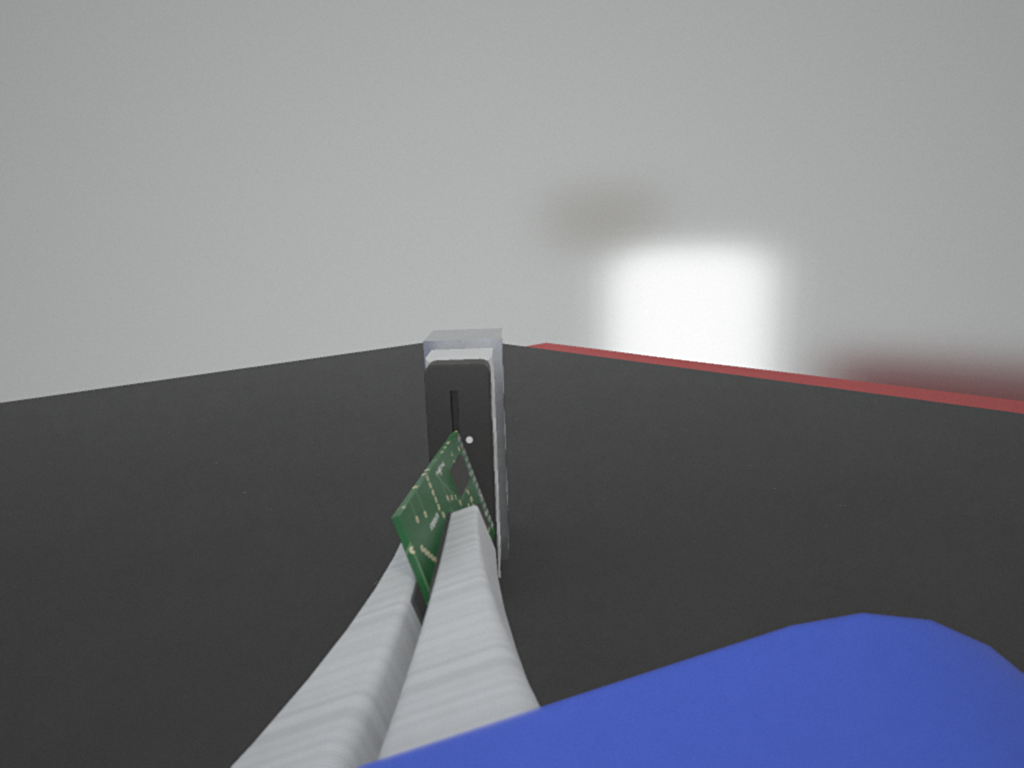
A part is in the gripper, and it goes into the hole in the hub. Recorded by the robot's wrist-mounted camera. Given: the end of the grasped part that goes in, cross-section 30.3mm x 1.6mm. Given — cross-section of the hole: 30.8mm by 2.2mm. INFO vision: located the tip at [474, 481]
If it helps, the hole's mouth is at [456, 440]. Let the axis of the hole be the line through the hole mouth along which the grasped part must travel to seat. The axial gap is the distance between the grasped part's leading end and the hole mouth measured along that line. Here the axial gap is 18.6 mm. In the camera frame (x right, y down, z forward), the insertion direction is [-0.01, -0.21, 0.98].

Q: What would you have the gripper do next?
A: Swing the part's tail end 5° right and 3° away from the camera, pivoting on its tip. Twist it 18° clockwise, as seen from its tail end. Shift the part 7.5 mm left and 4.8 mm toward the camera. Then push it straight in.

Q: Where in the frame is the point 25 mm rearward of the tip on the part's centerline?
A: [461, 512]

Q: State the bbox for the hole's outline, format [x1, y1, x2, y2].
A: [450, 391, 462, 487]

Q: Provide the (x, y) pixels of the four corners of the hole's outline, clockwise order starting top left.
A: [450, 391], [457, 391], [462, 487], [455, 487]

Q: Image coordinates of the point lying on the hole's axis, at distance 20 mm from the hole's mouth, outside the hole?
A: [450, 461]

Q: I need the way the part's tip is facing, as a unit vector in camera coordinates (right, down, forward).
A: [0.06, -0.14, 0.99]

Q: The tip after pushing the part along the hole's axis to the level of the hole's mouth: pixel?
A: [477, 459]

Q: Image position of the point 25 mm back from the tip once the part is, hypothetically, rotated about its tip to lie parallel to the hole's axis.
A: [468, 519]
